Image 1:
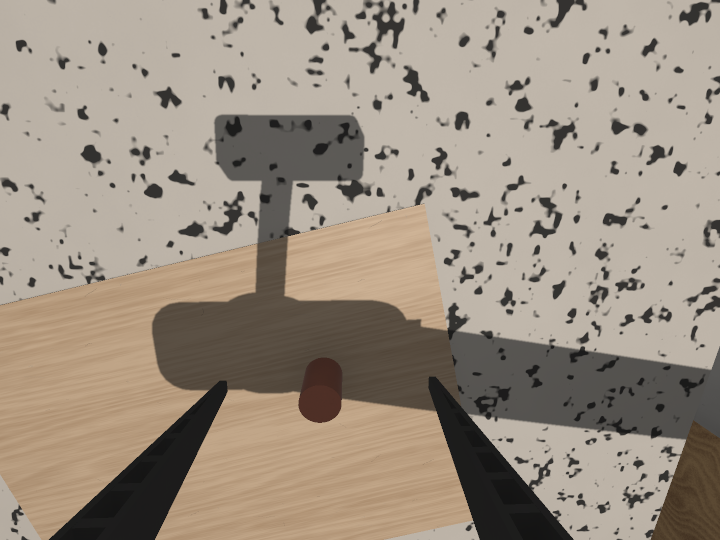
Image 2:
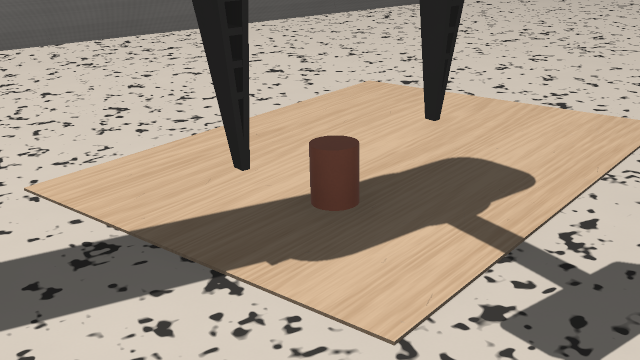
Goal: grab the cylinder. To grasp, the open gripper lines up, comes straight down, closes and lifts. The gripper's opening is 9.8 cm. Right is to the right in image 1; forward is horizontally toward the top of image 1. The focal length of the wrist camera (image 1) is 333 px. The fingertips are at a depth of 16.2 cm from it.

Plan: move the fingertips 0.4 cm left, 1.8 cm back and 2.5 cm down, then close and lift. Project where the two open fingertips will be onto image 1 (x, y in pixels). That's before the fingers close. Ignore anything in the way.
(238, 389) and (409, 385)

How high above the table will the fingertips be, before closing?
0.8 cm

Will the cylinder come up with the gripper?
Yes.
